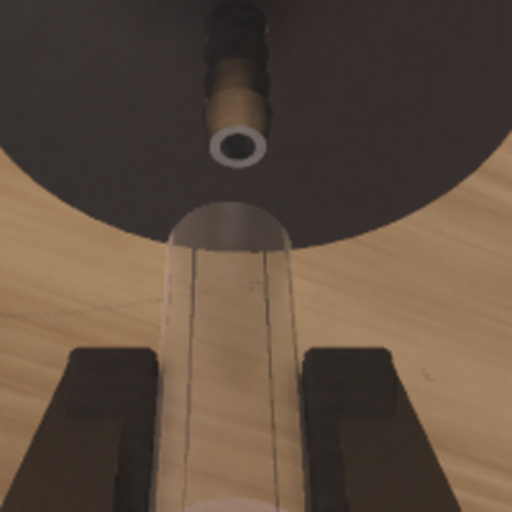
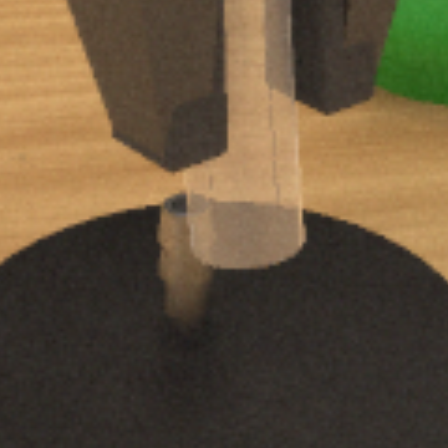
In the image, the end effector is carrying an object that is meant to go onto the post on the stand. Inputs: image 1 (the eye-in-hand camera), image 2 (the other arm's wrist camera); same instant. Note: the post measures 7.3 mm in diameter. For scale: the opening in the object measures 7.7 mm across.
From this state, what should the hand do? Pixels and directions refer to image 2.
Swing the object's rear end 5 deg right and 6 deg towards the camera, pivoting on its leading end. Move the object 7.3 mm left and 11.1 mm away from the camera. Then guide it straight on.
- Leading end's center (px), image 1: (229, 250)
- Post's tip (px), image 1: (237, 147)
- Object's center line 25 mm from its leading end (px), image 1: (230, 455)
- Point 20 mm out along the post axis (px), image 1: (240, 316)
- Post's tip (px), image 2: (186, 204)
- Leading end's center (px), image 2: (247, 244)
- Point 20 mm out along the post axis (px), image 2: (186, 57)
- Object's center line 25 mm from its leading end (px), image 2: (232, 40)
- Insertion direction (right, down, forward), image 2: [-0.06, 0.89, 0.44]
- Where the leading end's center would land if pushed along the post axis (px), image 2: (247, 254)
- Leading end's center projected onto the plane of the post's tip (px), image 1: (228, 239)
